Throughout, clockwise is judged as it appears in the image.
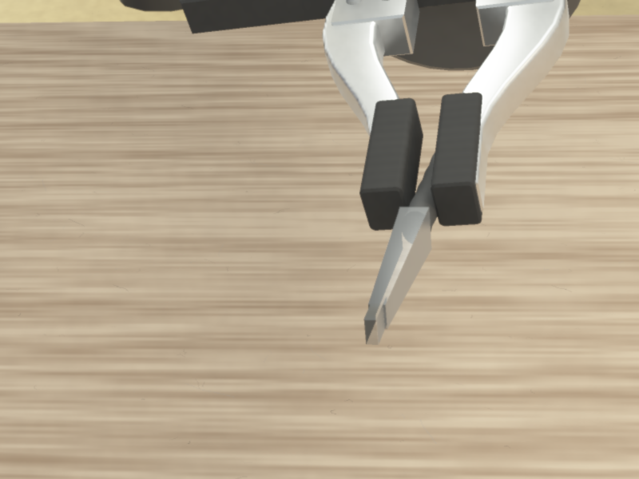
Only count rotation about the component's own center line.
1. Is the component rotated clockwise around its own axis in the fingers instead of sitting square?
Yes

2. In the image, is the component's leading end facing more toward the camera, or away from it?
Toward
